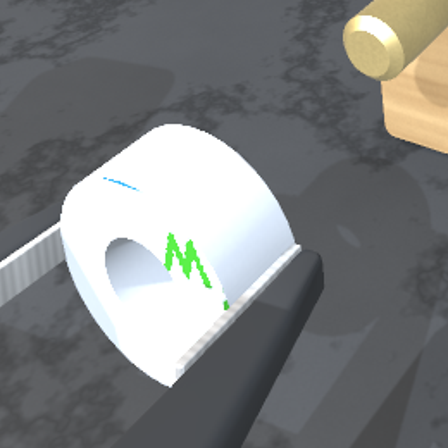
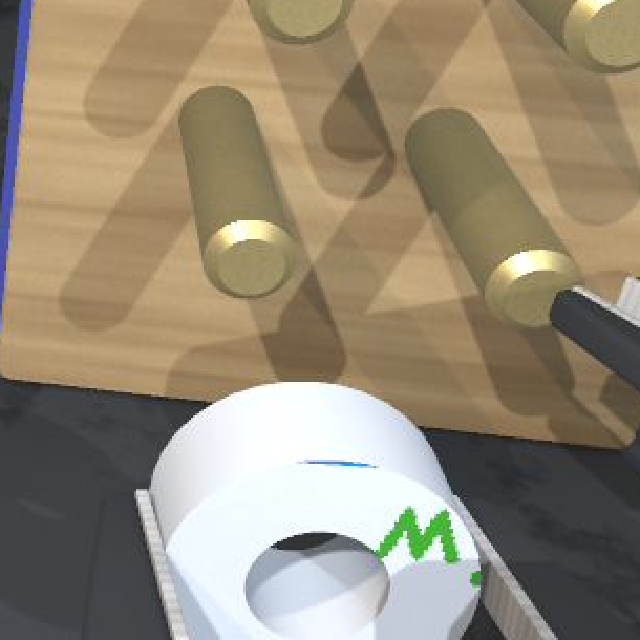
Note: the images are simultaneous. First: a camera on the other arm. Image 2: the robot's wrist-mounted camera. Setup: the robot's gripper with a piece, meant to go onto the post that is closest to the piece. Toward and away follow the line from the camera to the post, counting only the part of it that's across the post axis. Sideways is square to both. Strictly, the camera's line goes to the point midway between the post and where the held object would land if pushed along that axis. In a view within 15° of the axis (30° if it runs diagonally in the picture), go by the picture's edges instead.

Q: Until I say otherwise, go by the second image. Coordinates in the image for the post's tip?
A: (251, 267)
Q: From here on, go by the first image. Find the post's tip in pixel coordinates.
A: (367, 53)
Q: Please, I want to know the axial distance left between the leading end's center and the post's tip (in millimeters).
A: 44.1
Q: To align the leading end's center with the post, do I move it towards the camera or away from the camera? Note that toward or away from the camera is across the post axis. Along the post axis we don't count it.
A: Towards
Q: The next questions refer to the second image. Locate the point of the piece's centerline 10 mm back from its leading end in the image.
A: (309, 561)
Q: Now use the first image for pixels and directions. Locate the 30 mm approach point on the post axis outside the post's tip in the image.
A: (266, 144)
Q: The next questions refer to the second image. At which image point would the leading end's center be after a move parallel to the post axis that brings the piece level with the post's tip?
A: (247, 293)
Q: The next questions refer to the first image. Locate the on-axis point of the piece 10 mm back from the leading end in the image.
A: (163, 267)
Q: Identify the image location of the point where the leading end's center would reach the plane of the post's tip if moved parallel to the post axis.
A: (370, 74)
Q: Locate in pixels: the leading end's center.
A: (211, 223)
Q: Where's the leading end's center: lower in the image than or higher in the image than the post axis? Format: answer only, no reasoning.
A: Lower
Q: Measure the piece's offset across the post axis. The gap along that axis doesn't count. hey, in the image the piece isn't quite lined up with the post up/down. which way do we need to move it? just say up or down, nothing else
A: up
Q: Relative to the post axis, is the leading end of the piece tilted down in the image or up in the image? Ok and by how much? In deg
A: 0.9° down
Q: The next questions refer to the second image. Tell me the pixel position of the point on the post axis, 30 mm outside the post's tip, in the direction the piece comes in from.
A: (281, 393)
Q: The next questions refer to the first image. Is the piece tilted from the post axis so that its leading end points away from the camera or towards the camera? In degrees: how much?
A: 2.1° away
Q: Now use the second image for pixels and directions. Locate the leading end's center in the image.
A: (293, 499)
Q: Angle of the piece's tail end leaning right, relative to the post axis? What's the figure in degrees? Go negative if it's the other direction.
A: +1.5
